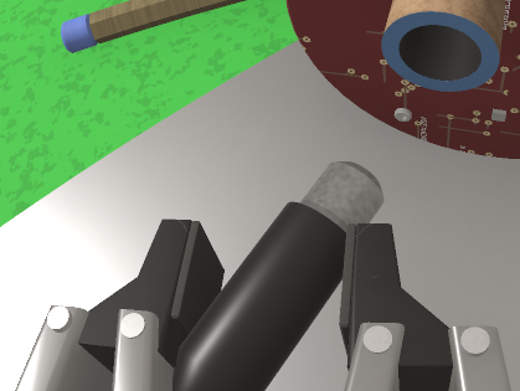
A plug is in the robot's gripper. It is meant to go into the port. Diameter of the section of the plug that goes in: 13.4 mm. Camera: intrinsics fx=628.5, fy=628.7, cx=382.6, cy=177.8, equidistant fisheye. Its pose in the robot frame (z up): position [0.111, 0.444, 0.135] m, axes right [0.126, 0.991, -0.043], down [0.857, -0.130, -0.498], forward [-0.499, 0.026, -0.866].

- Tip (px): (361, 177)
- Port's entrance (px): (439, 54)
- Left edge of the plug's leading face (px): (341, 165)
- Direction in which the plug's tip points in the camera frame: [0.53, -0.74, 0.41]
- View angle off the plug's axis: 67 degrees
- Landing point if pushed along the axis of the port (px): (371, 137)
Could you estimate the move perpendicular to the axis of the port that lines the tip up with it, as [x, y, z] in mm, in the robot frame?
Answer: [4.4, 12.9, 29.2]
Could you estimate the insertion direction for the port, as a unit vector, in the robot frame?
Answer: [-0.95, 0.32, 0.00]
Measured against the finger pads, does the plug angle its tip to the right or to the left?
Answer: Right
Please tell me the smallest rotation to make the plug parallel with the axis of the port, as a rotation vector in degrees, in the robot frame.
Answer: [0, 0, 20]
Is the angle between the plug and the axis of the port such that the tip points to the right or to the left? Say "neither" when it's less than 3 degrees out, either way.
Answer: Right
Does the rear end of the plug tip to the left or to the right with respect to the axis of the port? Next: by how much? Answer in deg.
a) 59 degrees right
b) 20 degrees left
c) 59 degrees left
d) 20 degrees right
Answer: b
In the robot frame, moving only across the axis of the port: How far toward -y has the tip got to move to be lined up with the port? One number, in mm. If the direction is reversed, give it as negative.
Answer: -12.9
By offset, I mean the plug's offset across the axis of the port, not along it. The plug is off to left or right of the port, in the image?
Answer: Left
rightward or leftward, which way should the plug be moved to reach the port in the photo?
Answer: rightward
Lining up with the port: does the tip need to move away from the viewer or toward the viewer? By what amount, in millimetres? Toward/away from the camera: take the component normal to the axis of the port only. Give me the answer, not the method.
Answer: Toward, 30.9 mm
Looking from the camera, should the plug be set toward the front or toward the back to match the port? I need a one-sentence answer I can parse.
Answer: It should be set toward the front.
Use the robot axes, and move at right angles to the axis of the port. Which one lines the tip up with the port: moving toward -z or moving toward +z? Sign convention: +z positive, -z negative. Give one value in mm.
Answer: 29.2
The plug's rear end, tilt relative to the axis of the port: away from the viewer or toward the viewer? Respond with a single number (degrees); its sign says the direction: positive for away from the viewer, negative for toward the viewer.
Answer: 3
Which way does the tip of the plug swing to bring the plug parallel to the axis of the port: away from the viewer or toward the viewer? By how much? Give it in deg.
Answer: Away, 3 degrees
